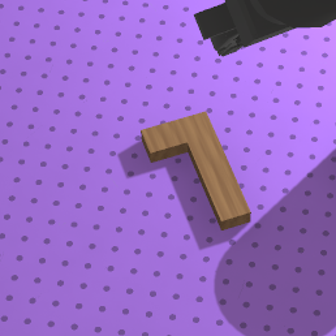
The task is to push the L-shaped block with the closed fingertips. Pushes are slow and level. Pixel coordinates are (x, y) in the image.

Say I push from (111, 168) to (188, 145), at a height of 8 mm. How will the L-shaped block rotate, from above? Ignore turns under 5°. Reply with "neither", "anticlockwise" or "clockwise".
clockwise

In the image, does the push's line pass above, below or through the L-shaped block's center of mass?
Above it

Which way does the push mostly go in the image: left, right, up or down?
right
